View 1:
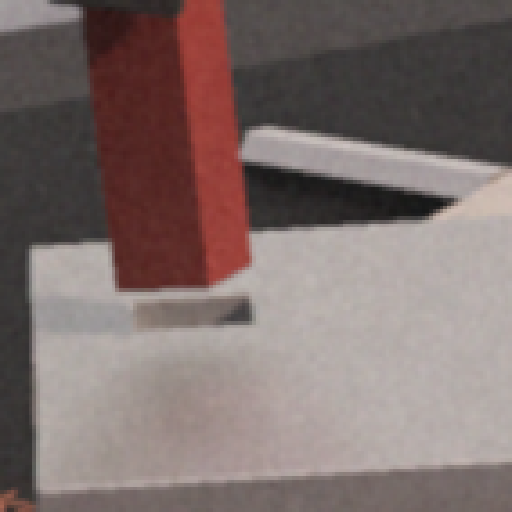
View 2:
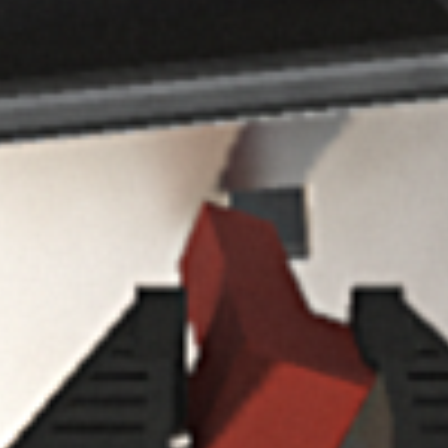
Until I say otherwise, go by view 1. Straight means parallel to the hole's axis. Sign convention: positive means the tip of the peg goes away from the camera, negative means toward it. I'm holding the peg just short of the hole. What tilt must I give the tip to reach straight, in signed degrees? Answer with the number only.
3

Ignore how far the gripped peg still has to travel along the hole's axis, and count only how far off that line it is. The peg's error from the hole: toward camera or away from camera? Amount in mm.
Toward camera, 8.7 mm.

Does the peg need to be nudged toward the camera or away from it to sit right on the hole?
Away from it

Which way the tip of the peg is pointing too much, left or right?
It points too much to the right.

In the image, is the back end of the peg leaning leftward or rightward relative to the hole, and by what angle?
Leftward, 4°

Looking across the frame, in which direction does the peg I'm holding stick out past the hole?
To the left.

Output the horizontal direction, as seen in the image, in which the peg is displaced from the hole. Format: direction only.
left

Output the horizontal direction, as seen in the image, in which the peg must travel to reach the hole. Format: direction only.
right
